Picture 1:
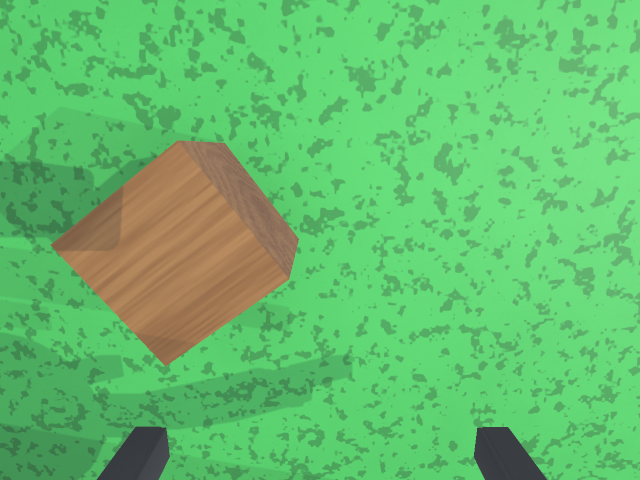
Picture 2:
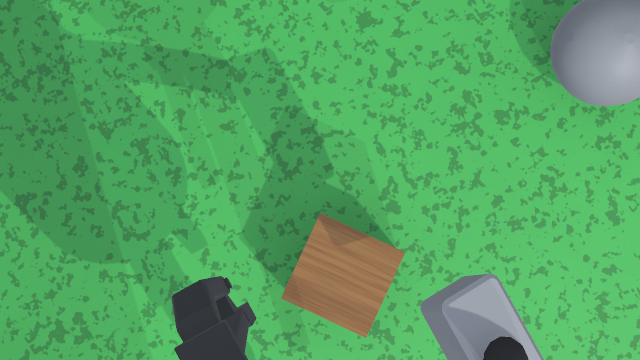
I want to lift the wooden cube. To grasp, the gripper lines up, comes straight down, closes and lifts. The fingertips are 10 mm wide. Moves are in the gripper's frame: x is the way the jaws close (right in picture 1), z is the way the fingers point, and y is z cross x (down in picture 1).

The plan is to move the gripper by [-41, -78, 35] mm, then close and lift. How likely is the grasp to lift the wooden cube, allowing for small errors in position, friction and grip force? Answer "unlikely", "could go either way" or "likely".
unlikely
